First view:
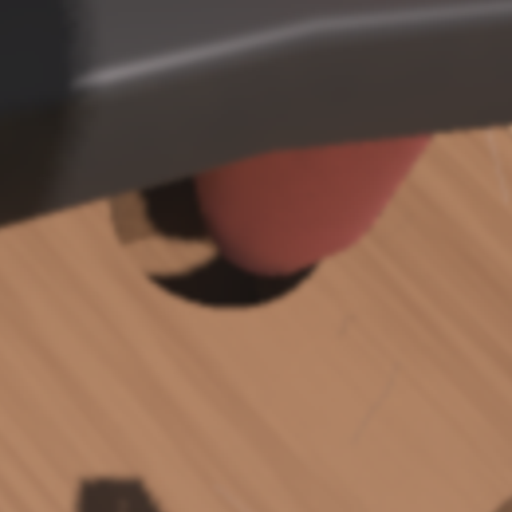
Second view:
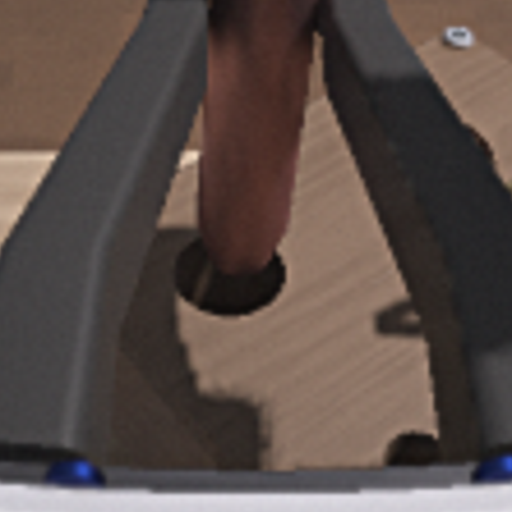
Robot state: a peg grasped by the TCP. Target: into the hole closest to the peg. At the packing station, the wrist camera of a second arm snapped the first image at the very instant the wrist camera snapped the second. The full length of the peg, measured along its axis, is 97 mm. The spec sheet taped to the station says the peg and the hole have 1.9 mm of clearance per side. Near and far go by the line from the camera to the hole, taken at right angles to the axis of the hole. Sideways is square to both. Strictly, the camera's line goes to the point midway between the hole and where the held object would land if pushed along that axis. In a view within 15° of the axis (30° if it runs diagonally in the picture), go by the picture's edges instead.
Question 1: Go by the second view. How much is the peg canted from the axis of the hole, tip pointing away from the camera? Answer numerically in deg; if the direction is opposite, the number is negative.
0

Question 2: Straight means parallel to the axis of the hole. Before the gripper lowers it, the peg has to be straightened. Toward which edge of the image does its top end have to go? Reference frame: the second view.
Left

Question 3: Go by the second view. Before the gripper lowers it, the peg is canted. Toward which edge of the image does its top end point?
Right

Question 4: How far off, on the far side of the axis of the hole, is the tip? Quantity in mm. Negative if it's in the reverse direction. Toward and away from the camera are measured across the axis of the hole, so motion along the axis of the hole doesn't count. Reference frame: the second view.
4

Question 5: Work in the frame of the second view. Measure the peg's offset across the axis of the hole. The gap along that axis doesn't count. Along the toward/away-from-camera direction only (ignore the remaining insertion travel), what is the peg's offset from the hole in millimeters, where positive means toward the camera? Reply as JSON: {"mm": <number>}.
{"mm": -4}

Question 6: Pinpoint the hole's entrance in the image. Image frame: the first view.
(220, 206)

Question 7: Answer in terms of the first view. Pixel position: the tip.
(266, 215)

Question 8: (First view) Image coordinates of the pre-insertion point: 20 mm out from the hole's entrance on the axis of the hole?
(264, 97)

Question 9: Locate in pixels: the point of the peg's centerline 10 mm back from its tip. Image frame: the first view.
(291, 169)

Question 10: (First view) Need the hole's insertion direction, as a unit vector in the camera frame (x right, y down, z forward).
[-0.02, 0.47, 0.88]

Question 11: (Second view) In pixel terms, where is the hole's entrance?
(229, 272)

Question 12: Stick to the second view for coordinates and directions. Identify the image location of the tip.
(238, 252)

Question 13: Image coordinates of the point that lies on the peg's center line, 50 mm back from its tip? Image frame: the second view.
(261, 37)

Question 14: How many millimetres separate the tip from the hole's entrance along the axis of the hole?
1 mm

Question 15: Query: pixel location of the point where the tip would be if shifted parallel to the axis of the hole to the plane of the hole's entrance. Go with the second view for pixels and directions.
(238, 257)

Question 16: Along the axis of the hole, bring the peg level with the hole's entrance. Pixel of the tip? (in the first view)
(262, 222)
